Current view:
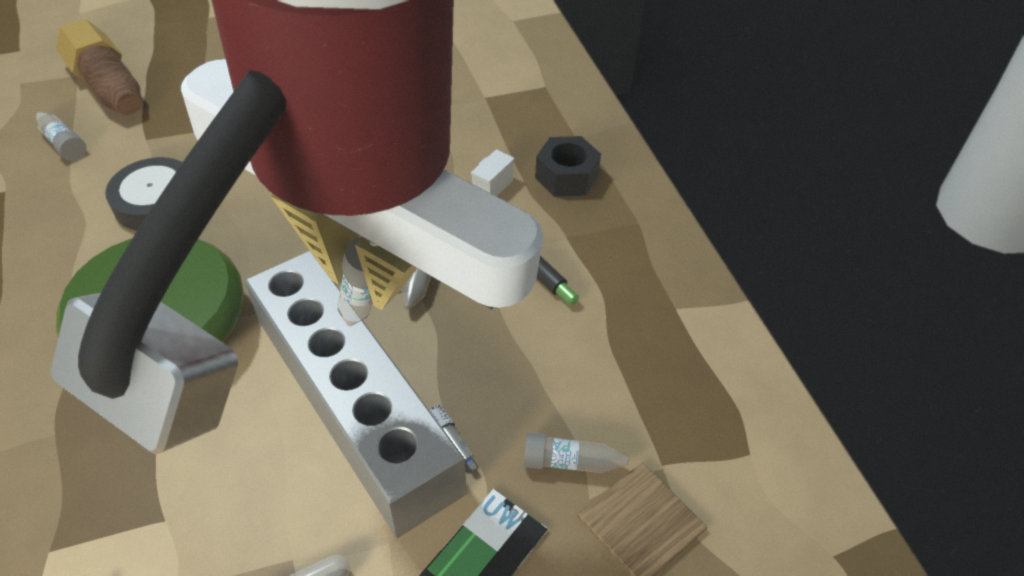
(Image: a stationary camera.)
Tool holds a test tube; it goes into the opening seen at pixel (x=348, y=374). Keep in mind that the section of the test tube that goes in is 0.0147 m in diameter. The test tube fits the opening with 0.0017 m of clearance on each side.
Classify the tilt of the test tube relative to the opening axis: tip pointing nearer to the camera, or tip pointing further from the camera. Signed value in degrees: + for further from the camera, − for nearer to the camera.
9
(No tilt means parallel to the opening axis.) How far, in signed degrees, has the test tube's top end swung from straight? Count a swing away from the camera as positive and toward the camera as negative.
-9°
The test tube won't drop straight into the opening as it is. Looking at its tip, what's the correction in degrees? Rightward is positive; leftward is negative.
+13°
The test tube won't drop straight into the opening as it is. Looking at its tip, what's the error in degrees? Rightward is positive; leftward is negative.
-13°
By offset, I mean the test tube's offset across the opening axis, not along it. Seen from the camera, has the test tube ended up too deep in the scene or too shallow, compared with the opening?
Too shallow
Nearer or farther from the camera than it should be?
nearer
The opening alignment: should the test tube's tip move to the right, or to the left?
left
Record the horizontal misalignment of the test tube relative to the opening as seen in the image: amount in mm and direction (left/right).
5.9 mm right
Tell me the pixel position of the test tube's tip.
(349, 322)
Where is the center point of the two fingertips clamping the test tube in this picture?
(365, 285)
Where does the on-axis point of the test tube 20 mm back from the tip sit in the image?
(356, 298)
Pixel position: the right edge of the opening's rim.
(366, 370)
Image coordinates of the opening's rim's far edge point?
(345, 360)
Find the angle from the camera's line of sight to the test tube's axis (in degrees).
32
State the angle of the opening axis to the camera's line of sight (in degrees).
35
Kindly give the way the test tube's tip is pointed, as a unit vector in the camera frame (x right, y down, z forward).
[-0.29, 0.55, 0.78]
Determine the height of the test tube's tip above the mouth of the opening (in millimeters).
49.0
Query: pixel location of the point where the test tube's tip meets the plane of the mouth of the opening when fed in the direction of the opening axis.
(362, 383)
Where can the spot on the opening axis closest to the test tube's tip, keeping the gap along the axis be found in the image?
(334, 313)
